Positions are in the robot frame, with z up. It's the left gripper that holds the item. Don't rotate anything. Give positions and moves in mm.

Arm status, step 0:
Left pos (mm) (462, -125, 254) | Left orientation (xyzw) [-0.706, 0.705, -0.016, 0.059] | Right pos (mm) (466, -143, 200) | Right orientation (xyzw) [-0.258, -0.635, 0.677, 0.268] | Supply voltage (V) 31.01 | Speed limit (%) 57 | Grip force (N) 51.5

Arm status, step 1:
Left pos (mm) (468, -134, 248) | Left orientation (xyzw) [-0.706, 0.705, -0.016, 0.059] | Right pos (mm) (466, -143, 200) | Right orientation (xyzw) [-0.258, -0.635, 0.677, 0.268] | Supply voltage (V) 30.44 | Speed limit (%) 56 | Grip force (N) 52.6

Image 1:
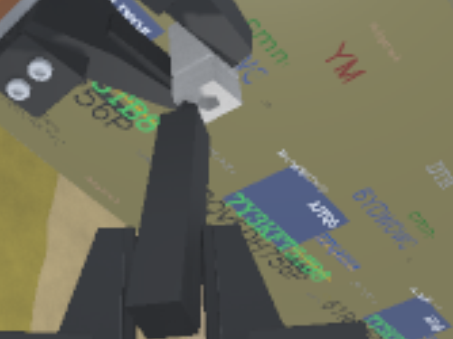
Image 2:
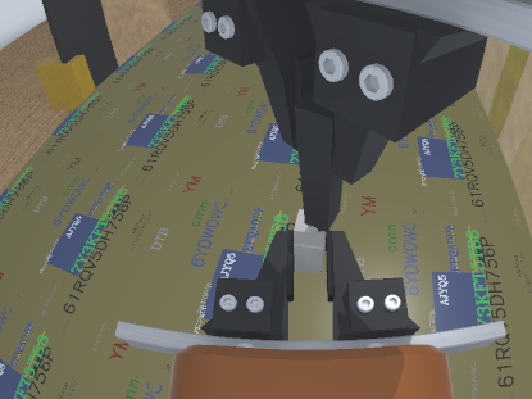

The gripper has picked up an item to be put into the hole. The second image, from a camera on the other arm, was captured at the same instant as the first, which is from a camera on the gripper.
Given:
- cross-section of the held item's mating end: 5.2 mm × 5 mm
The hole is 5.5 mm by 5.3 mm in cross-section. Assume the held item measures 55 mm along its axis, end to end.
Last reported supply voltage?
30.44 V
